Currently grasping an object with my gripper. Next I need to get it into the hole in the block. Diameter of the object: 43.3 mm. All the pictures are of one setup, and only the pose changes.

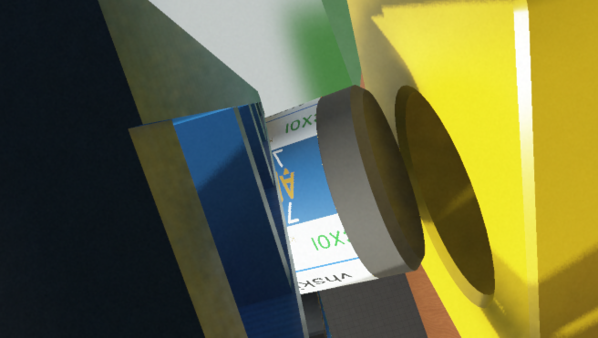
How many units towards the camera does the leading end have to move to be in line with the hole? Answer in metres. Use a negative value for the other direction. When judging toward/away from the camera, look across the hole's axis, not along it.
0.0017
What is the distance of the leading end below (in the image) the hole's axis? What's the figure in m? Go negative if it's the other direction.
-0.0068
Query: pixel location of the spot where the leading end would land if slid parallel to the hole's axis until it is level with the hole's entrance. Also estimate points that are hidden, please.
(423, 162)

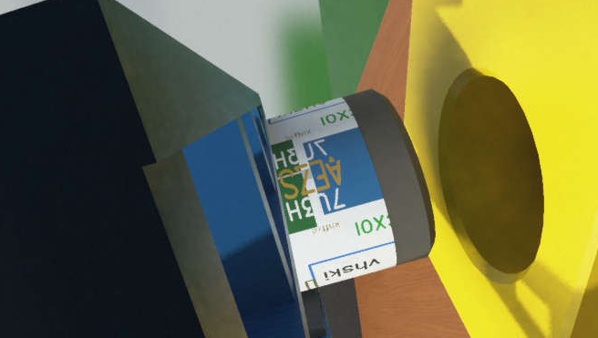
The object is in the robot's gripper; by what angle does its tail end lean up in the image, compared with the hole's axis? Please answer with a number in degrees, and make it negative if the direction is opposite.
-11.5
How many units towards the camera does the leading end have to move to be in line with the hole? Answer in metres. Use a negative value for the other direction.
0.0091
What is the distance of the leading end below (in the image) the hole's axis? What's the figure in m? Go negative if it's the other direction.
-0.0024
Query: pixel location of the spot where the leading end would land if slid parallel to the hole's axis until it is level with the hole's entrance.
(461, 164)

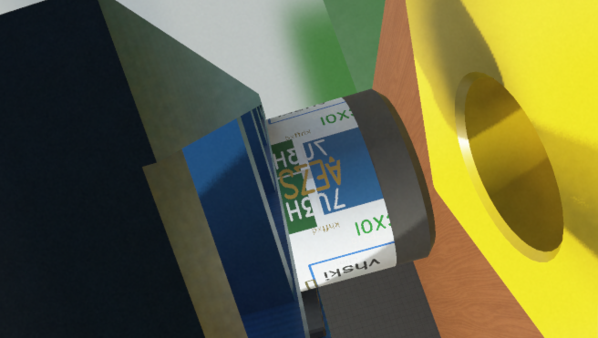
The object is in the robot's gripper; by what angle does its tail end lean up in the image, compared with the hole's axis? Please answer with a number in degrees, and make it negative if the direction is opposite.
0.0
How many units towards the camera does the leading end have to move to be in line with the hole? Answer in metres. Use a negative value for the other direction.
-0.0029
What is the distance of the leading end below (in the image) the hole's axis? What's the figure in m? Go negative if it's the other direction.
-0.0055
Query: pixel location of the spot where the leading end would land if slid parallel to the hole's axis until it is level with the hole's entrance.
(495, 142)

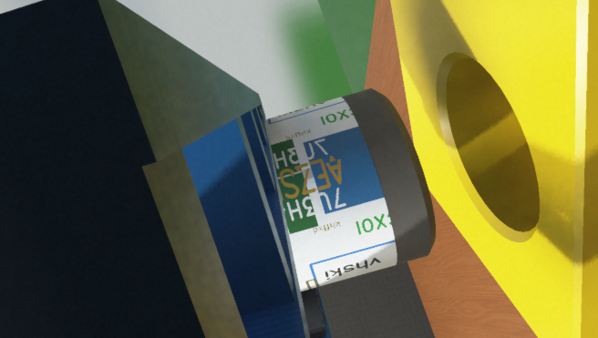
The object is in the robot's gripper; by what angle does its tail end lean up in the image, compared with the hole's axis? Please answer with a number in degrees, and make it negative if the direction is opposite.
-0.1
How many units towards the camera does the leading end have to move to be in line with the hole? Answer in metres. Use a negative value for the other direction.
-0.0005
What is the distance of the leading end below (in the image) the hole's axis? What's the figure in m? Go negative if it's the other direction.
0.0000
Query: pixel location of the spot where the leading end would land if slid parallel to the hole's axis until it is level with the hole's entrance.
(479, 145)

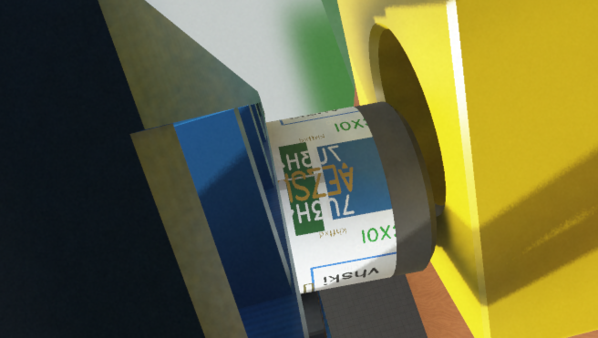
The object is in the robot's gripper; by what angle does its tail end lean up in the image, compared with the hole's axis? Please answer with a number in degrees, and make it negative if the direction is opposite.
5.5
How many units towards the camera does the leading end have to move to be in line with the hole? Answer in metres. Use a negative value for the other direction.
0.0067
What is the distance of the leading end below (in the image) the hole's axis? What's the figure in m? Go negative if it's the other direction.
0.0154
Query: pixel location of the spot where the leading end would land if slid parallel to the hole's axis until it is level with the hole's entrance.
(415, 179)

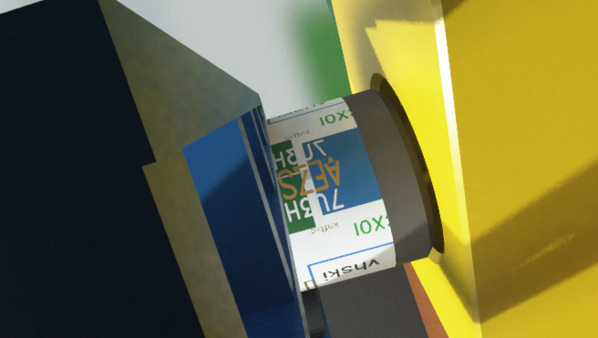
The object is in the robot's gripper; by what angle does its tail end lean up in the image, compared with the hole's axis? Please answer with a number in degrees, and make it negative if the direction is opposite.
-0.2
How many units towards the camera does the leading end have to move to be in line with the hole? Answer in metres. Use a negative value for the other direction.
-0.0001
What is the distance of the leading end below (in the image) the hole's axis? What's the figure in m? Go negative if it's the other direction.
0.0007
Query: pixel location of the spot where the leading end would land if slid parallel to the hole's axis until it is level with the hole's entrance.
(402, 168)
